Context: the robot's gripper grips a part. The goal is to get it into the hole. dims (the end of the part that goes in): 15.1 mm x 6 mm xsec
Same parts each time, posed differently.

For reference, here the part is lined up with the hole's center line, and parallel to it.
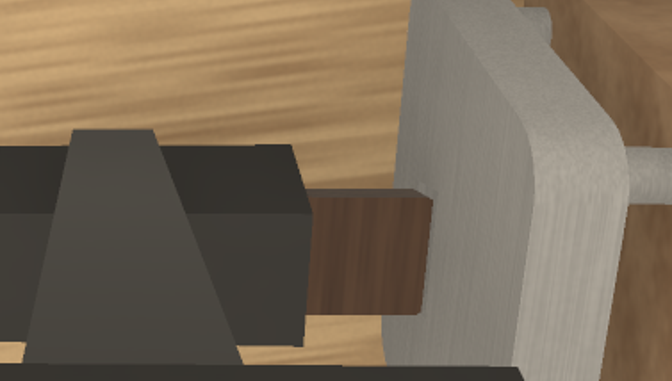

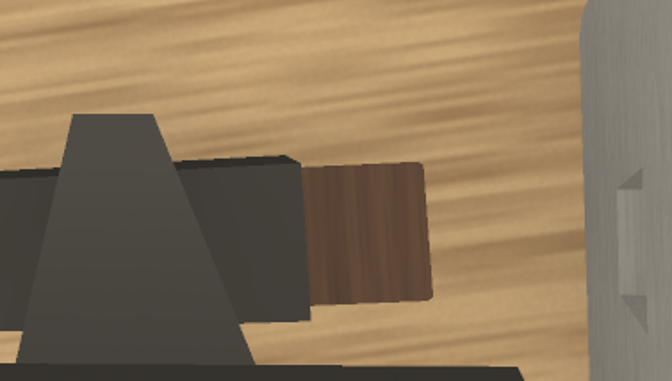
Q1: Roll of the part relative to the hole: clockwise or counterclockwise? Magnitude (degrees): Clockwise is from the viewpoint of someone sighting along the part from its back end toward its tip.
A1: 0.2° counterclockwise
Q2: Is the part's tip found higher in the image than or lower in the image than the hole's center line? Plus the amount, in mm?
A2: 2 mm higher
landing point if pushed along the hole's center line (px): (621, 229)

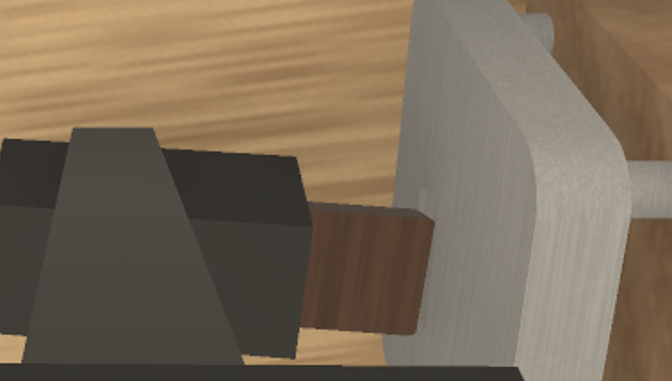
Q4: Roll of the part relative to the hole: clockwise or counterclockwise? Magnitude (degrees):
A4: 1.0° counterclockwise
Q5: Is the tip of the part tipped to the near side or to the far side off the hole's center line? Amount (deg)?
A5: 0.1° to the near side
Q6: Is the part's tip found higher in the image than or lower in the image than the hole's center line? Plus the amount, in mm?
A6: 2 mm lower
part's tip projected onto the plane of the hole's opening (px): (424, 264)

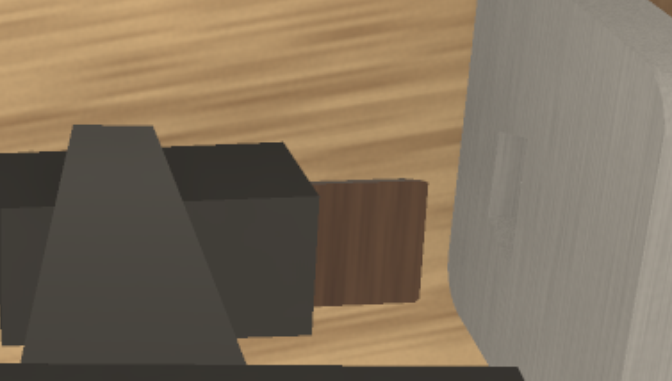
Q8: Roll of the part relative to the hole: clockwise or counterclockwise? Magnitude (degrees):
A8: 5.8° counterclockwise
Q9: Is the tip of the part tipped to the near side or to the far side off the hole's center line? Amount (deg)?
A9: 1.3° to the far side
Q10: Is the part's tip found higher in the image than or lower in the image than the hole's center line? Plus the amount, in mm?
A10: 4 mm lower
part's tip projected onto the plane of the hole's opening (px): (516, 226)

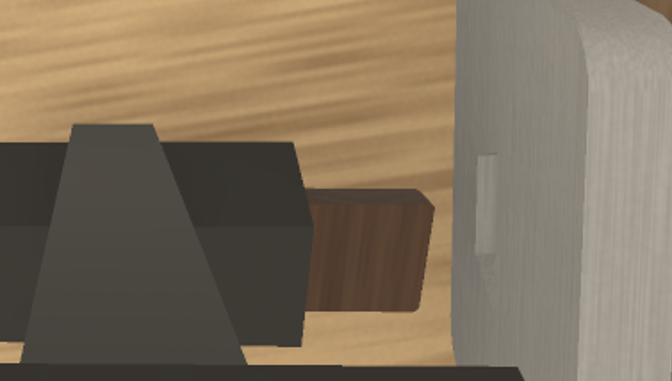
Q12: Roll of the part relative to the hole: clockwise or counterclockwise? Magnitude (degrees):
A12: 17.1° clockwise
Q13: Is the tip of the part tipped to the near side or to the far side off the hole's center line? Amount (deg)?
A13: 2.7° to the far side
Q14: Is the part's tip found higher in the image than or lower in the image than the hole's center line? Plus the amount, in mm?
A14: 3 mm lower
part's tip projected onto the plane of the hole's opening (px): (477, 241)

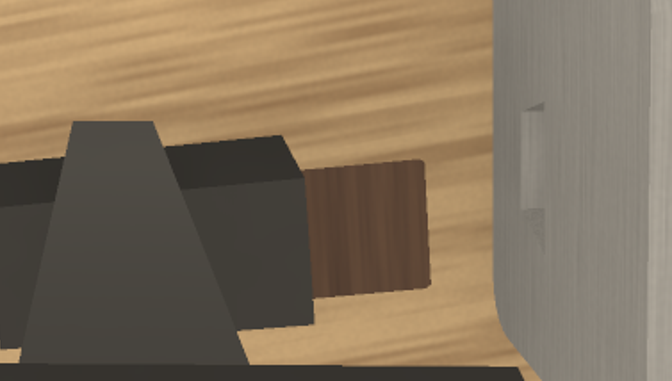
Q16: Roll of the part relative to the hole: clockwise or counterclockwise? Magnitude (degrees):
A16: 2.9° clockwise
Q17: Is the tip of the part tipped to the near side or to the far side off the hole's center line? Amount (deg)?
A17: 0.8° to the near side
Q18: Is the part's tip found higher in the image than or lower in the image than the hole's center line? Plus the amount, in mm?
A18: 5 mm lower
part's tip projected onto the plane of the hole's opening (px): (538, 210)

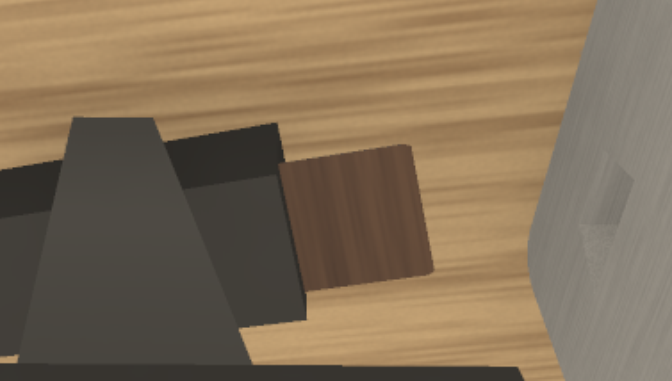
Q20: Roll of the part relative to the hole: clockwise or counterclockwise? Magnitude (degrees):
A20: 23.2° counterclockwise
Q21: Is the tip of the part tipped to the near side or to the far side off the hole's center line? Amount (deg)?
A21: 13.1° to the near side
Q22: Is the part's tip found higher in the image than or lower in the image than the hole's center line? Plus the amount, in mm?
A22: 2 mm higher
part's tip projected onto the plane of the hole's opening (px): (605, 198)

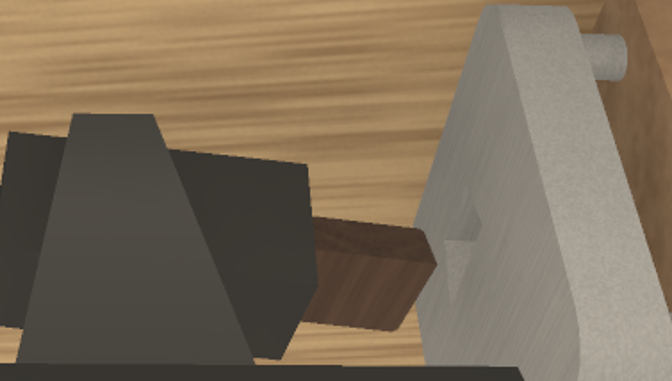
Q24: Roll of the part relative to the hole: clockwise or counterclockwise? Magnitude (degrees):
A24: 0.2° clockwise
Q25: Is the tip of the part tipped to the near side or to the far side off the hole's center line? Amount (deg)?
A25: 6.0° to the far side
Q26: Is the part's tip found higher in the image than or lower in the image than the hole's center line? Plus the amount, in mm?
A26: 4 mm lower
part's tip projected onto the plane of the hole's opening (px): (463, 278)
